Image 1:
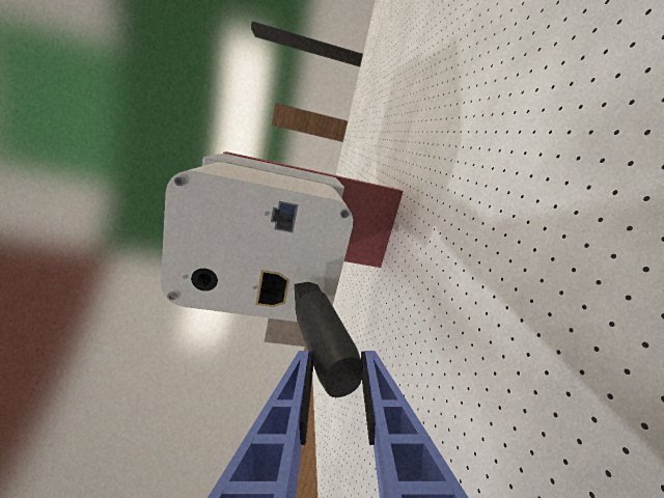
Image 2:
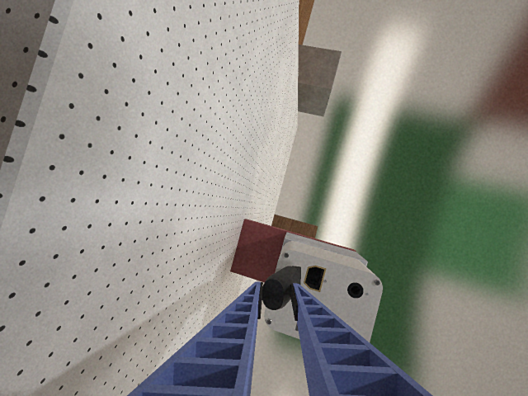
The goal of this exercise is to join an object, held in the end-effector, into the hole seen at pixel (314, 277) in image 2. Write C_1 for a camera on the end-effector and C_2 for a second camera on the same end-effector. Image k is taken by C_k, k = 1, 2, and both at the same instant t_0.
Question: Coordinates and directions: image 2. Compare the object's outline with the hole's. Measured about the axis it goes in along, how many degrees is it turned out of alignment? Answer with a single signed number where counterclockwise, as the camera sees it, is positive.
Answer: +13 degrees
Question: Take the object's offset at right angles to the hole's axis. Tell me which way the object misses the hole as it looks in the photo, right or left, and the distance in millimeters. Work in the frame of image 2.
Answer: Left, 16 millimeters
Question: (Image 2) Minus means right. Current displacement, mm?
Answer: 16 mm
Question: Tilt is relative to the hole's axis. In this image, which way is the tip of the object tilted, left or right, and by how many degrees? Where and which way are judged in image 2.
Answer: Right, 13 degrees
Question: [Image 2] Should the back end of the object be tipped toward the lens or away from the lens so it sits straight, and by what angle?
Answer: Away from the lens, 6°
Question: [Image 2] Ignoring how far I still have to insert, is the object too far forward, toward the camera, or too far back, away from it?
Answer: It's too far forward.
